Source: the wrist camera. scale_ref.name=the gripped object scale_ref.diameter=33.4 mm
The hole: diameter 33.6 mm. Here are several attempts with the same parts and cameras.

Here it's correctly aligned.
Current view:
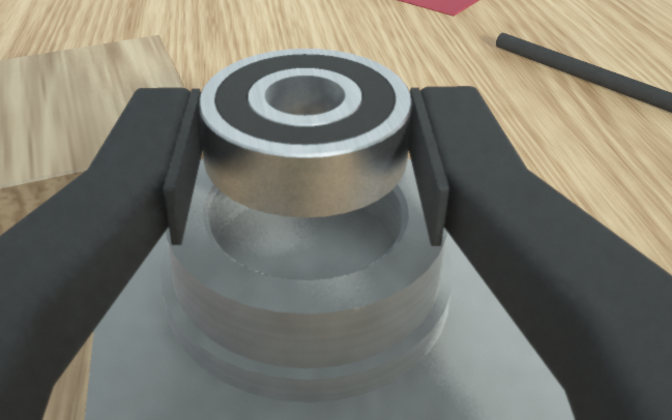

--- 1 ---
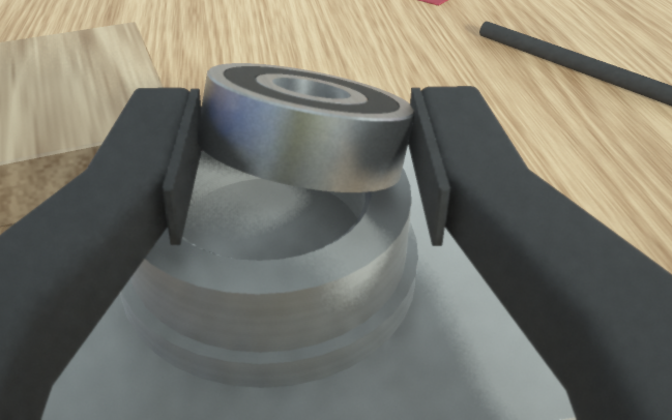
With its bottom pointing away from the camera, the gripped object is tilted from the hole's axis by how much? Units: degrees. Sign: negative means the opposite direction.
-18
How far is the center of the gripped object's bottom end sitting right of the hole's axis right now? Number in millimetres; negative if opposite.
6
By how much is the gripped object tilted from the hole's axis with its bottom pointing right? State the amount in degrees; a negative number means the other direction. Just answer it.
-12

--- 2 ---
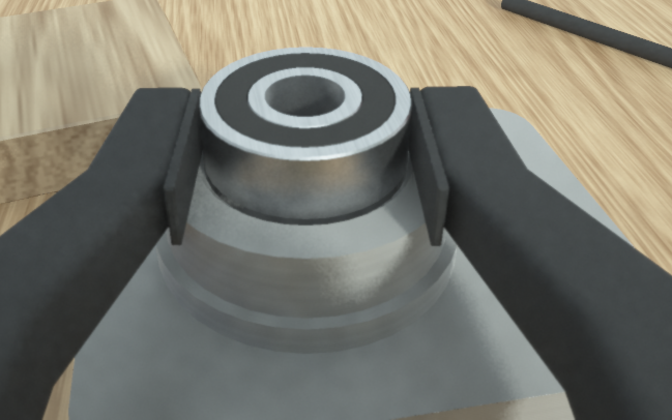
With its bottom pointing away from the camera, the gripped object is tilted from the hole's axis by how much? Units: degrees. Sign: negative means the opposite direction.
0
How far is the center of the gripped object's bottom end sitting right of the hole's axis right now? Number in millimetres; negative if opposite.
0
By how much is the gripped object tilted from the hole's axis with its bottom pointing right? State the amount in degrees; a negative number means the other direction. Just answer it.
0

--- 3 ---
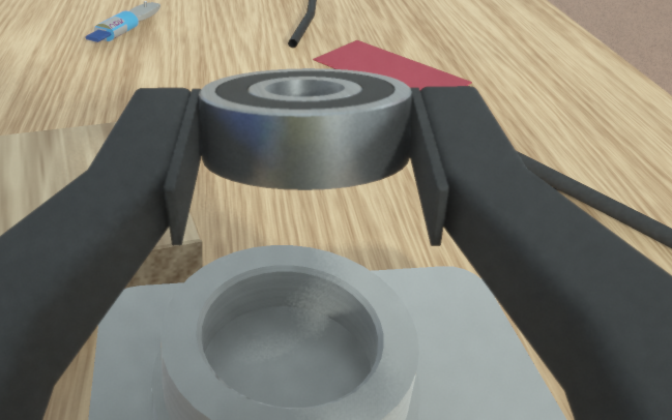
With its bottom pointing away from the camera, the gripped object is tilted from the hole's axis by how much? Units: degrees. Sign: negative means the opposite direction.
-14
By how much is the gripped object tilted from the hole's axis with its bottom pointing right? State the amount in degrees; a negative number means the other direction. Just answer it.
5

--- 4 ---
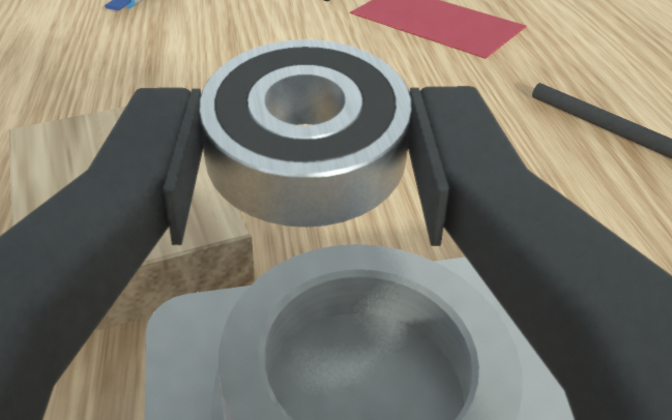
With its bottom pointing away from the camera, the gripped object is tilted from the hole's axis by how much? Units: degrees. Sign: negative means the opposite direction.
7
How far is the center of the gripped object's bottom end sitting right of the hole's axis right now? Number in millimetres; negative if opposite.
-11
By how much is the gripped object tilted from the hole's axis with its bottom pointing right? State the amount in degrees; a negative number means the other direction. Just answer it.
0

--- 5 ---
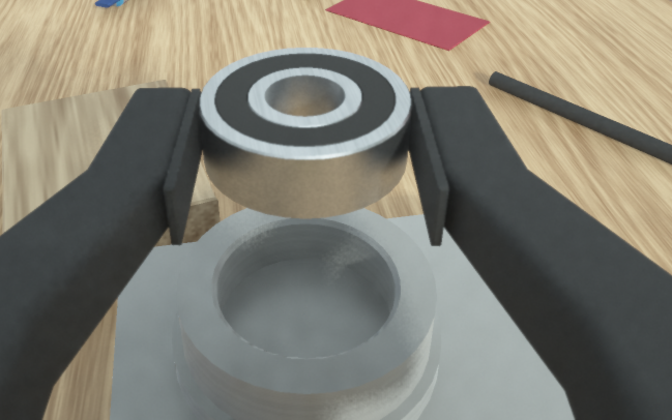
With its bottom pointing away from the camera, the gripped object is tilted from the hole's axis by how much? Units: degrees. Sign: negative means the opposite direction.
0
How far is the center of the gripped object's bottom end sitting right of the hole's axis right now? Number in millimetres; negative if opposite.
0
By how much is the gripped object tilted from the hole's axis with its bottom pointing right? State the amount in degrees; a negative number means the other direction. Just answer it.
0
